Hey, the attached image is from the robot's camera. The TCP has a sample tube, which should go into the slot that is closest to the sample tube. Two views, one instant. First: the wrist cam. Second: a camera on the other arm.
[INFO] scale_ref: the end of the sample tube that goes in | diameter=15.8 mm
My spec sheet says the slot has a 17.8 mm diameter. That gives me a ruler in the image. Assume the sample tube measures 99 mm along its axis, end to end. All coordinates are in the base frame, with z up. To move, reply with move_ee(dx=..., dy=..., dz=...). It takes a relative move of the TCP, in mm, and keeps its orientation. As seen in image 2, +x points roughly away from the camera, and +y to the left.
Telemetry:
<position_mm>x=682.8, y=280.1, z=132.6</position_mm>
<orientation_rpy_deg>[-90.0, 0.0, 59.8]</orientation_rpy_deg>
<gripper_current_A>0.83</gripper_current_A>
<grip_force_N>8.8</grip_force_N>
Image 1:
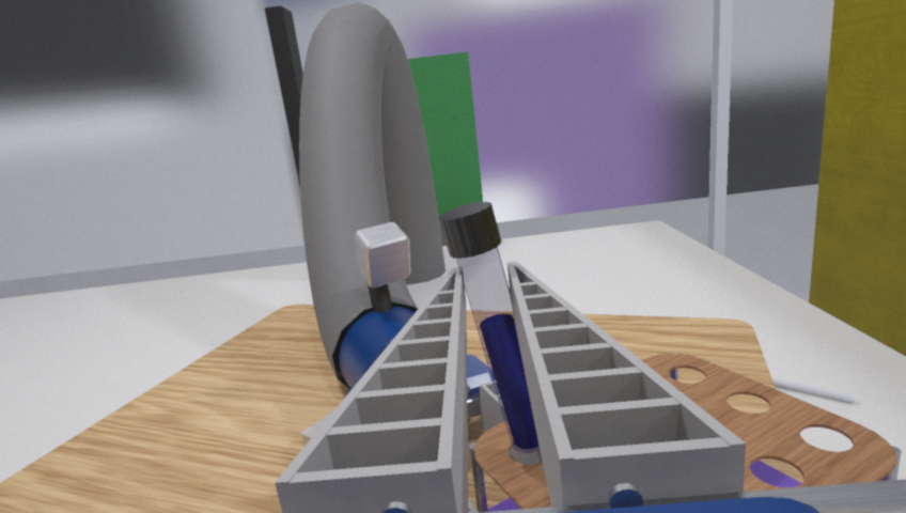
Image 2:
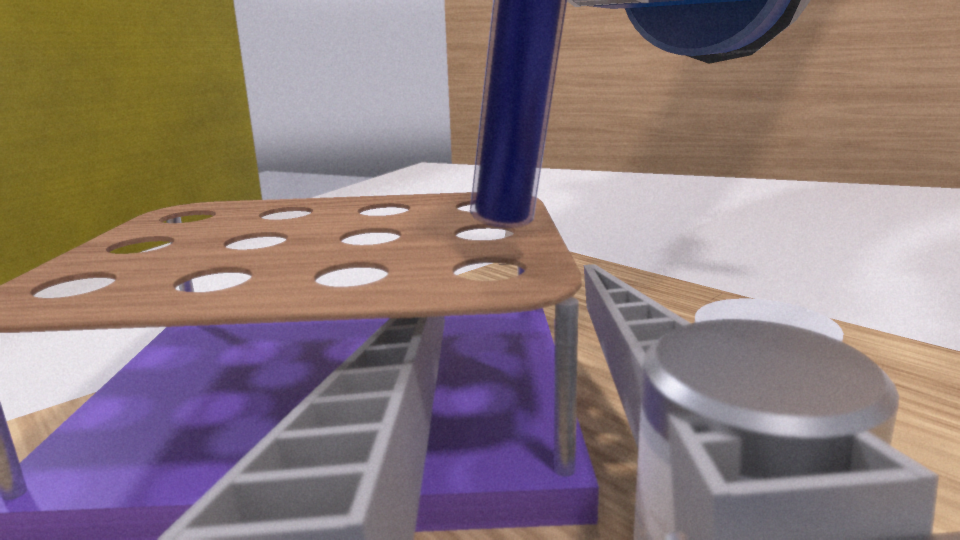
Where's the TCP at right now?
x=682.8, y=280.1, z=132.6
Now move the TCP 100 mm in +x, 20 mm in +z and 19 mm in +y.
move_ee(dx=100.0, dy=19.0, dz=20.0)
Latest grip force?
8.8 N
